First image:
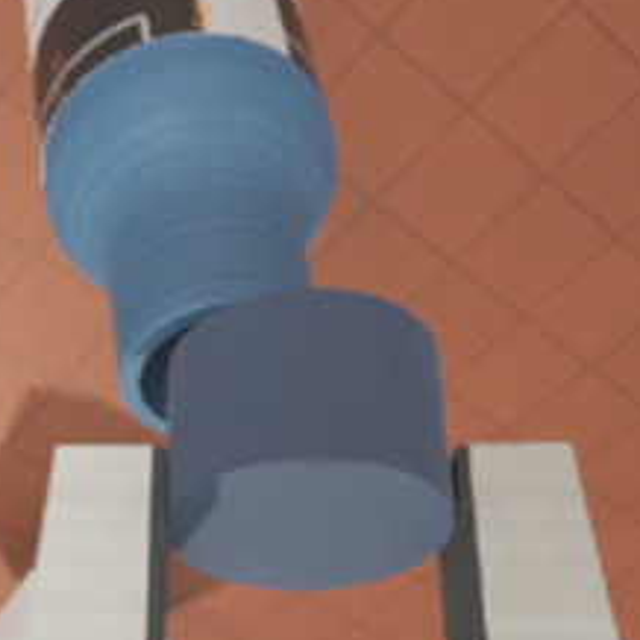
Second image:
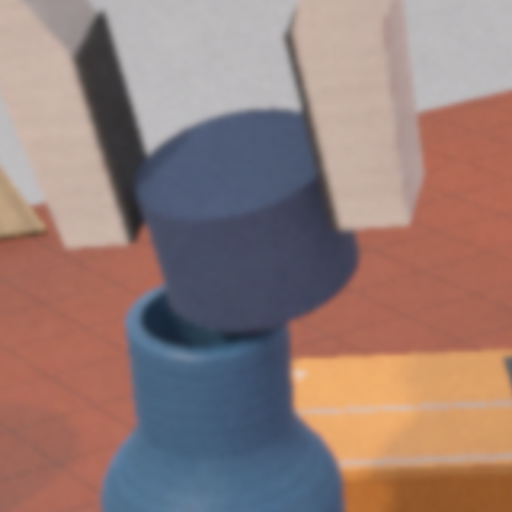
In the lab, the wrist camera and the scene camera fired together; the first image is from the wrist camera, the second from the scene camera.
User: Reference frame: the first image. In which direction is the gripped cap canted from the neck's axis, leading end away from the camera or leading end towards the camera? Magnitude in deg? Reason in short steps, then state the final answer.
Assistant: If it were straight, the gripped cap would be seen about 50° from end-on
It's seen about 55° from end-on
Its rear end leans 55 - 50 = 5° away from the camera, so its leading end points towards the camera
So: towards, 5°
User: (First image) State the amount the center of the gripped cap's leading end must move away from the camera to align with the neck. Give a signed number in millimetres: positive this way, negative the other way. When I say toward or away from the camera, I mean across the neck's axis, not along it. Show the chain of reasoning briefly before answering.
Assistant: The first image: leading end at (302, 371), neck at (224, 376)
The second image: leading end at (263, 274), neck at (206, 313)
Let g be the gap along the axis, d the offset away from the first image's camera, and s the offset to the right in the first image
s ≈ 6.4 mm
In the first image it looks 0.8 mm out along the axis: 0.76 g + 0.65 d - 0.03 s = 0.8
In the second image it looks 3.8 mm out along the axis: 0.86 g - 0.5 d - 0.07 s = 3.8
Solving: g = 3.5 mm, d = -2.5 mm
So: 2.5
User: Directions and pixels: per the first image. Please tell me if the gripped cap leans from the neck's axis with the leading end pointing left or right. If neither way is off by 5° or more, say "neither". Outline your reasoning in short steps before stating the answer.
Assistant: Leading end at (302, 371)
10 mm back along its center line: (305, 477)
If it were straight, that would be at (324, 469)
The difference has a component of 20.3 px left
At about 13.11 px/mm, that's 20.3 / 13.11 = 1.5 mm
Its rear end leans asin(1.5 / 10) = 9° that way, so its leading end points right
So: right
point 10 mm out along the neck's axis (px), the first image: (241, 469)
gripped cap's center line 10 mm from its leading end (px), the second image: (243, 198)
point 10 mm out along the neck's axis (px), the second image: (199, 234)
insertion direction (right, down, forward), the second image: [0.08, 0.86, 0.51]
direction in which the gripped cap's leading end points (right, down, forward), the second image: [0.25, 0.80, 0.55]
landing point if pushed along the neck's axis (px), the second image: (265, 300)
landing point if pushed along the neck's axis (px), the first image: (295, 340)
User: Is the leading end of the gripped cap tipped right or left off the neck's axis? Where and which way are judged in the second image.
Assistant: right
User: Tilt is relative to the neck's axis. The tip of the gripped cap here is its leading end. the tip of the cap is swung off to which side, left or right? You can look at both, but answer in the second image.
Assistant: right
